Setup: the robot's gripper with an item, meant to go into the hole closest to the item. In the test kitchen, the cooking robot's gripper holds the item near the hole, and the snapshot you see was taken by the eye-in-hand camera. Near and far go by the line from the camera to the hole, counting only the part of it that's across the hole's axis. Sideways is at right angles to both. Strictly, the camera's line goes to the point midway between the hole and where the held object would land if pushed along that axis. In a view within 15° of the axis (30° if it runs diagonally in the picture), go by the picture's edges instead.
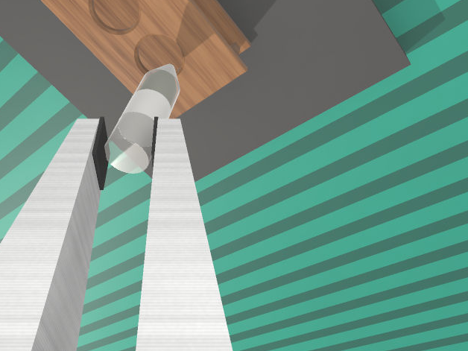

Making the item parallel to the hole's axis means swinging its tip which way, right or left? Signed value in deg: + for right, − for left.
-1
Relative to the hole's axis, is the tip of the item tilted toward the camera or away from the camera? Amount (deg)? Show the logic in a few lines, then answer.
If it were straight, the item would be seen about 29° from end-on
It's seen about 35° from end-on
Its back end leans 35 - 29 = 6° away from the camera, so its tip points toward the camera
=> 6 degrees toward
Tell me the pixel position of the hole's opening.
(159, 57)
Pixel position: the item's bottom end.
(170, 67)
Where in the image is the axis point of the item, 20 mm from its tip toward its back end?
(154, 99)
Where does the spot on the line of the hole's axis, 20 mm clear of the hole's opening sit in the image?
(145, 84)
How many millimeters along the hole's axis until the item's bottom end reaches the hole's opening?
2.0 mm
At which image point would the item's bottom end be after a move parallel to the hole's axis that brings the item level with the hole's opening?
(171, 65)
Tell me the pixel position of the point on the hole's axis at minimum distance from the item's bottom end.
(158, 60)
